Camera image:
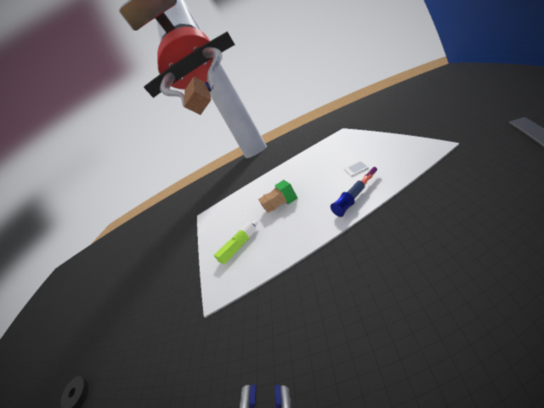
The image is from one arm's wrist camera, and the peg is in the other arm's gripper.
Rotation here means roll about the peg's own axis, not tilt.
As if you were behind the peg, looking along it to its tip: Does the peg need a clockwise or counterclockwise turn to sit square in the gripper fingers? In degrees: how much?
Counterclockwise, 26°
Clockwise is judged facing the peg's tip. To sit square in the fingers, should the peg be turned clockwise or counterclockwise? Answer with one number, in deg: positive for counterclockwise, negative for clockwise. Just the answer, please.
-26
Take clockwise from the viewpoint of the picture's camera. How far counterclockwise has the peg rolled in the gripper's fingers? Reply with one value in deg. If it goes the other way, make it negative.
26
